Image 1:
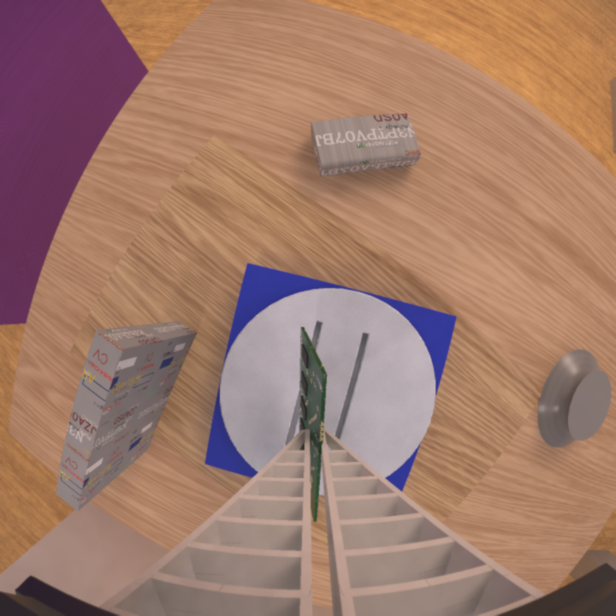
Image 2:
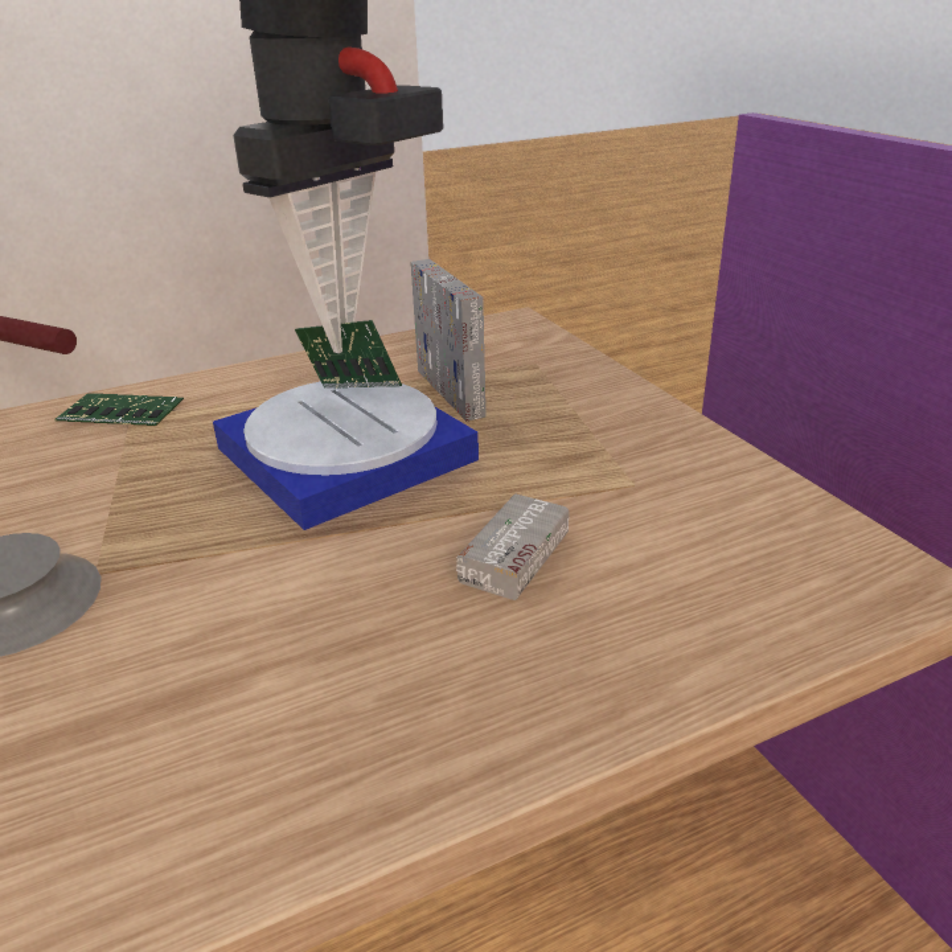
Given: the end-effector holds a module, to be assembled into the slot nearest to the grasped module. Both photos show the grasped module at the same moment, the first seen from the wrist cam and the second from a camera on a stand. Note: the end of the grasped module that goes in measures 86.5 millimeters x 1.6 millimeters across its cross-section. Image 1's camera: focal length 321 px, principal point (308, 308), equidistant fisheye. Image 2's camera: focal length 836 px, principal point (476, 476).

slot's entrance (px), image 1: (301, 393)
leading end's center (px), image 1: (300, 401)
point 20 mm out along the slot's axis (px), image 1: (300, 403)
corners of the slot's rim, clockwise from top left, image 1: (316, 321), (322, 323), (287, 457), (282, 456)
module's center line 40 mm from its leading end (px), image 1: (315, 450)
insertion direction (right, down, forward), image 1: [0.00, 0.00, 1.00]
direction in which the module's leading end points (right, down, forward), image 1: [-0.18, -0.29, 0.94]
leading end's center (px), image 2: (361, 386)
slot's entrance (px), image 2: (363, 410)
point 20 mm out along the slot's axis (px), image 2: (360, 384)
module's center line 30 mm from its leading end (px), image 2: (343, 349)
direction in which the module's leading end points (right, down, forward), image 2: [0.36, 0.82, 0.44]
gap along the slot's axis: 18.4 mm
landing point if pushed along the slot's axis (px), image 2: (363, 410)
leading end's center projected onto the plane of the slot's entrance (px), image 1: (301, 392)
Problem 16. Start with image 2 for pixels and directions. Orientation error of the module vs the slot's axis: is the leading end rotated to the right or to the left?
right
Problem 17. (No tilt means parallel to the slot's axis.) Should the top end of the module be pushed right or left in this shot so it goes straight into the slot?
Right.
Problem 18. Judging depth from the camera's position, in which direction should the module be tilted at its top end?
Toward the camera's position
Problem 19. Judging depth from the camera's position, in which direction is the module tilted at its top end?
Away from the camera's position
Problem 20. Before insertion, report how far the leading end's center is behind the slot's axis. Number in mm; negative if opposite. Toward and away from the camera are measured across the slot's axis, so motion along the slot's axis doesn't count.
-0.5
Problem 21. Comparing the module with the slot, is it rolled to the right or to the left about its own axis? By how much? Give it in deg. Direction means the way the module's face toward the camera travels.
right, 13.9°
